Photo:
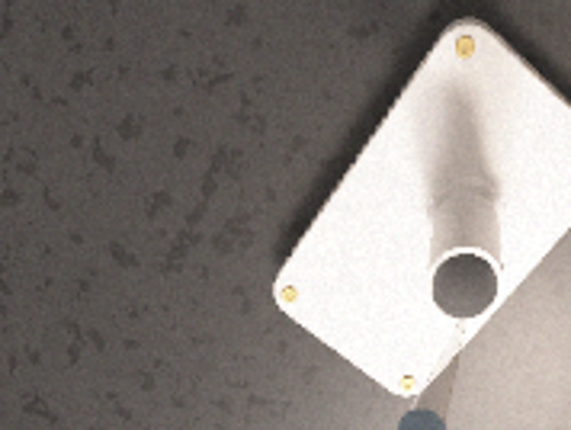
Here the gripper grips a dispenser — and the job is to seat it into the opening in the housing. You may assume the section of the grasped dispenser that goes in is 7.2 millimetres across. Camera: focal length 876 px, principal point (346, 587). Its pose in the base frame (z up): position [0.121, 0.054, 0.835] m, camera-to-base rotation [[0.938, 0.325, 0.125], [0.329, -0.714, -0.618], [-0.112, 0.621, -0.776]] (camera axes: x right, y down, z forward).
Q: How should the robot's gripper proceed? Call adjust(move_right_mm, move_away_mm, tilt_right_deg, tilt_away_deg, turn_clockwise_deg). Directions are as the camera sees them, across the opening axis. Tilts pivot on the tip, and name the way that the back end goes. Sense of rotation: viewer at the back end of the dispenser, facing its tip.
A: adjust(0.0, -4.1, 10, -6, 0)
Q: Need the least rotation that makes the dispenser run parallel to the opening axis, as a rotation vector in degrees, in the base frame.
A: [-9, 7, 0]
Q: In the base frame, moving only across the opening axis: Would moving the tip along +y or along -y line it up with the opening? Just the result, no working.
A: +y
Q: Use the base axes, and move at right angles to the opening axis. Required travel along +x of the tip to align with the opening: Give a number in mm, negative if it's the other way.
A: -1.6
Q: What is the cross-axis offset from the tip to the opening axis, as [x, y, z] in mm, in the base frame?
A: [-1.6, 3.8, 0.0]
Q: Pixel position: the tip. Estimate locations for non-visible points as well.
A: (463, 319)
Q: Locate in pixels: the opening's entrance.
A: (464, 287)
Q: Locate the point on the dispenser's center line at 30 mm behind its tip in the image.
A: (435, 394)
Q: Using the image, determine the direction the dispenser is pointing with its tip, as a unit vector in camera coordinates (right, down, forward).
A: [0.27, -0.68, 0.68]
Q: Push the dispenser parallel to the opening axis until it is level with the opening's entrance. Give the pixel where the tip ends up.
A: (464, 305)
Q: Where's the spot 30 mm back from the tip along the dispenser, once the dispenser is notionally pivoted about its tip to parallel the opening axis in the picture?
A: (462, 381)
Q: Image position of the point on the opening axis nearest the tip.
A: (464, 300)
